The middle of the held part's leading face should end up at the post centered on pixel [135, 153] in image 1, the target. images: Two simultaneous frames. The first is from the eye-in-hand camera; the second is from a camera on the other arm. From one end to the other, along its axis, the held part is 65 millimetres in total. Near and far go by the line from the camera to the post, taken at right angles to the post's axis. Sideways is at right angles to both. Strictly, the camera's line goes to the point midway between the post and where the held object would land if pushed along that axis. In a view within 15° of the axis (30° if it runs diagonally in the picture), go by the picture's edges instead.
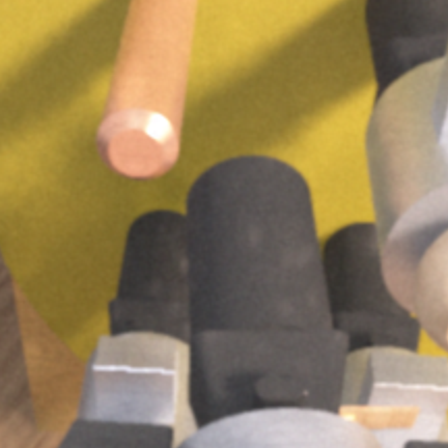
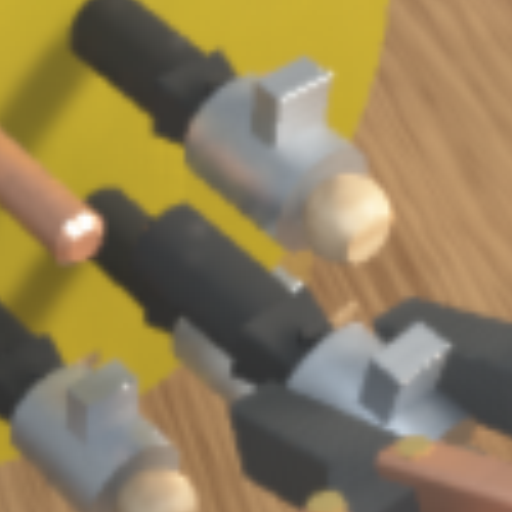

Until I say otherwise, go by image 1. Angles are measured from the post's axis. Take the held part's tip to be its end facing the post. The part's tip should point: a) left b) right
b
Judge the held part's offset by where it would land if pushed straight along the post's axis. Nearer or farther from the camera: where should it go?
nearer
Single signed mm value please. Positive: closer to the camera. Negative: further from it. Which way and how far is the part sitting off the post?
-2.9
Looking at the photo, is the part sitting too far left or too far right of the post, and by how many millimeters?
Too far right, 12.6 mm
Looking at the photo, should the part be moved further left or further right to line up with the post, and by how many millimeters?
Further left, 12.6 mm
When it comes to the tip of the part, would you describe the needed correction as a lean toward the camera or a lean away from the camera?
Away
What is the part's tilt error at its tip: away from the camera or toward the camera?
The tip is off by 6° toward the camera.
